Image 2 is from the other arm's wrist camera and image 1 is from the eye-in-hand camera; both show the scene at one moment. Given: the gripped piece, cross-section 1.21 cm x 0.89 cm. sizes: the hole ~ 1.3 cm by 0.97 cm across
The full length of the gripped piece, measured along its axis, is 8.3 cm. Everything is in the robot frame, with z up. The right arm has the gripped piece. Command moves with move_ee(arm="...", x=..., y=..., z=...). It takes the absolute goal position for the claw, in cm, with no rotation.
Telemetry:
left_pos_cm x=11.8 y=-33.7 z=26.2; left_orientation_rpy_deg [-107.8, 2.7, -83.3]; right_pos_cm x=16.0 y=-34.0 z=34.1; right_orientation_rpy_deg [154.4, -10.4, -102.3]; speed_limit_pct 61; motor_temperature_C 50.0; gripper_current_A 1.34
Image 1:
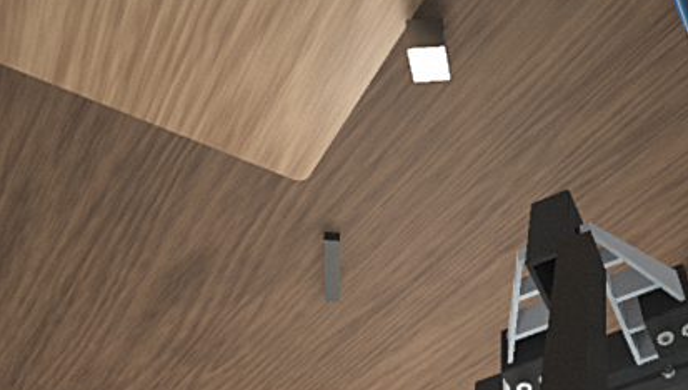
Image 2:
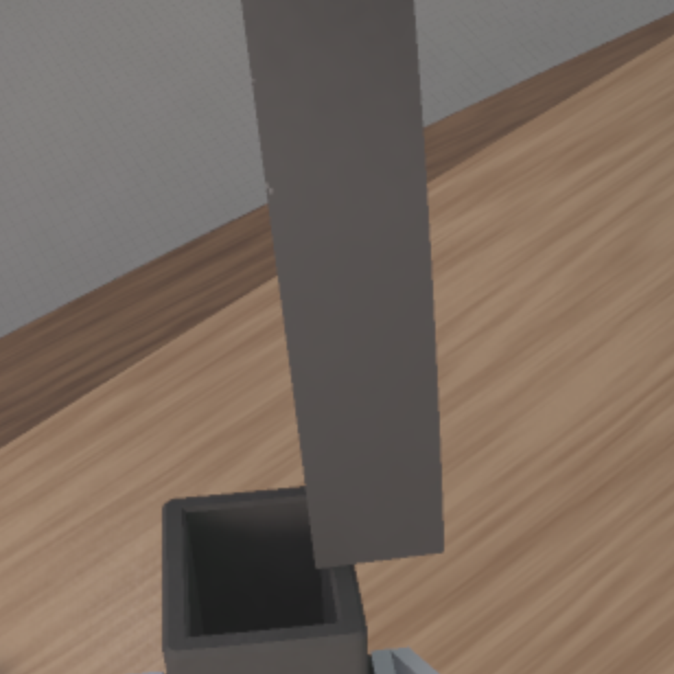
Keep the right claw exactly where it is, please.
move_ee(arm="right", x=16.0, y=-34.0, z=34.1)
